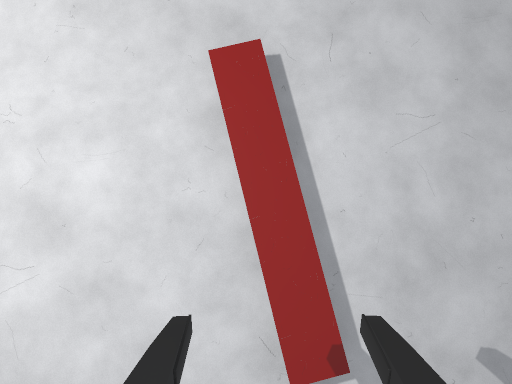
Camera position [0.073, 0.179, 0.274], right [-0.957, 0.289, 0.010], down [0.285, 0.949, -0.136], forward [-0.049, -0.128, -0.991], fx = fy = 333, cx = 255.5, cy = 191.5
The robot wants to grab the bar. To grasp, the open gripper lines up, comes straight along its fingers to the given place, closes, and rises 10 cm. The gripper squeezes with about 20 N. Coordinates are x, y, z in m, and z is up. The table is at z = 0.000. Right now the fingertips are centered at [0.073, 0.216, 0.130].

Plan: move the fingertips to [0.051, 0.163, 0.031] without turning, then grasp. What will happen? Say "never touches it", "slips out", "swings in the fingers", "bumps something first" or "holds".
never touches it

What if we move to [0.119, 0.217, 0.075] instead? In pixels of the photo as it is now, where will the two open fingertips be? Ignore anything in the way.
[131, 325] and [254, 325]

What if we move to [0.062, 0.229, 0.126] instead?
[228, 344] and [393, 344]

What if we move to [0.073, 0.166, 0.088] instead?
[181, 215] and [307, 215]

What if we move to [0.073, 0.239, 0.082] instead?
[219, 344] and [346, 343]

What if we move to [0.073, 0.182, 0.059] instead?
[197, 242] and [307, 242]

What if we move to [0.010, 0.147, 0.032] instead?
[274, 170] and [368, 170]
